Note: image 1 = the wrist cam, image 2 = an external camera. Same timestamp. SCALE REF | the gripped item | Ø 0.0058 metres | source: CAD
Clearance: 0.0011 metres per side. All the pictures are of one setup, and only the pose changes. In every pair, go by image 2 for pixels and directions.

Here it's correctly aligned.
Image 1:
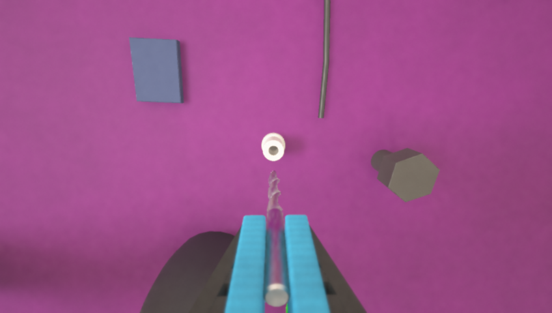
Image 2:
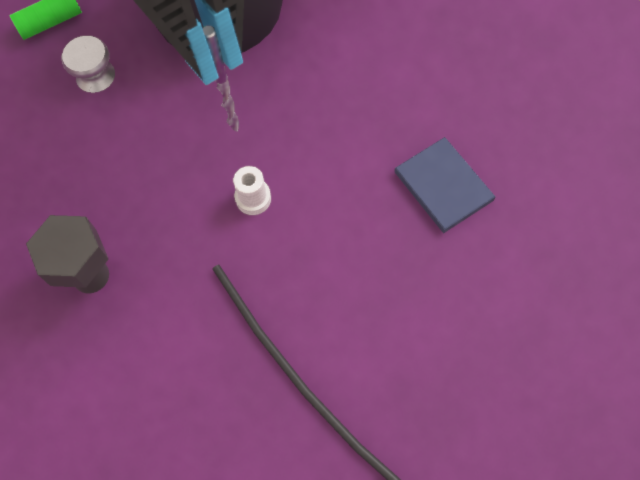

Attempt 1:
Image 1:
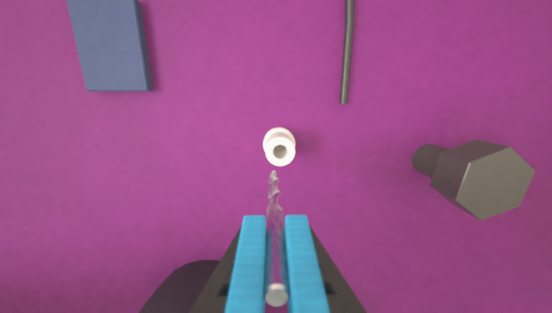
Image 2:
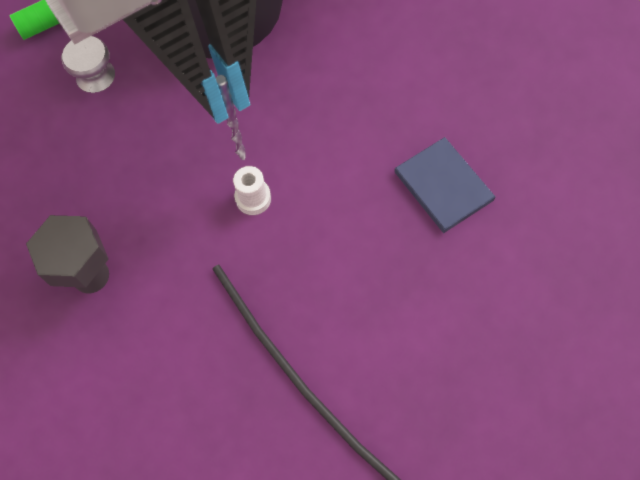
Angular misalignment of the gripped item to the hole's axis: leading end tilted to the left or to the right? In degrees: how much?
0°
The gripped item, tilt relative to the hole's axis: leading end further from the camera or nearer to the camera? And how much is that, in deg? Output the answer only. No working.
0°
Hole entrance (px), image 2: (248, 179)
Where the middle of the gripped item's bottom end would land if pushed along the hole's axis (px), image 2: (242, 160)
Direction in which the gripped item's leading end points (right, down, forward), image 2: [0.04, 0.38, 0.92]

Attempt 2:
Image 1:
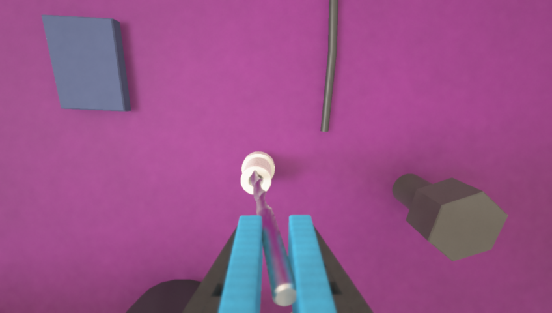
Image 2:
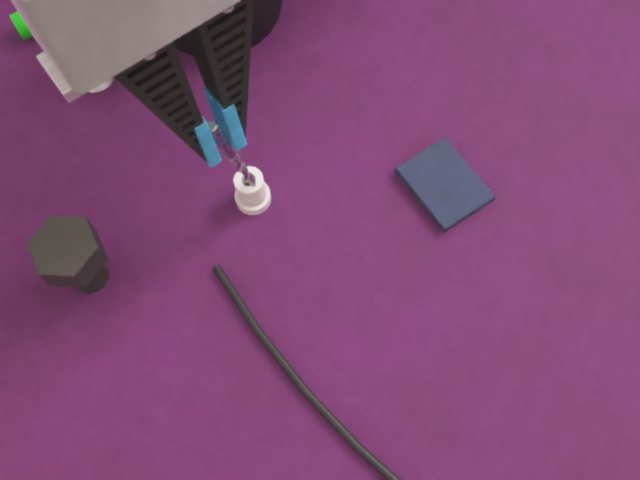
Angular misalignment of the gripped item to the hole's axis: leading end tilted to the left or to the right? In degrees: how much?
9° right
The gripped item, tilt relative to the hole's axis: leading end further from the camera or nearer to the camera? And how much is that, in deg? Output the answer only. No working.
3° further
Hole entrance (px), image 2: (248, 179)
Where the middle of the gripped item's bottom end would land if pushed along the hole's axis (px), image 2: (252, 183)
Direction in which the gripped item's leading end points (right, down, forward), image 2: [0.18, 0.29, 0.94]

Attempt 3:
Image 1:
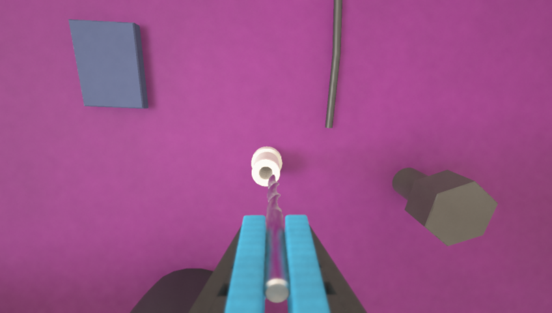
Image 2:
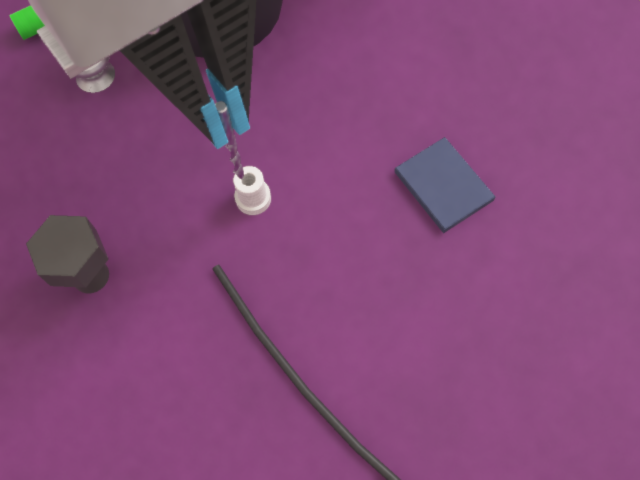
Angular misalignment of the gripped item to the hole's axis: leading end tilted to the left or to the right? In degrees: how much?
0°
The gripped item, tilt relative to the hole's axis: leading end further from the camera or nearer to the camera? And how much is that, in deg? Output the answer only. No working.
3° further
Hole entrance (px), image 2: (248, 179)
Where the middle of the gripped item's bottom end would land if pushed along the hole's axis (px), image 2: (241, 183)
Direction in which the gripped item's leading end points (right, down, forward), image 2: [0.02, 0.34, 0.94]
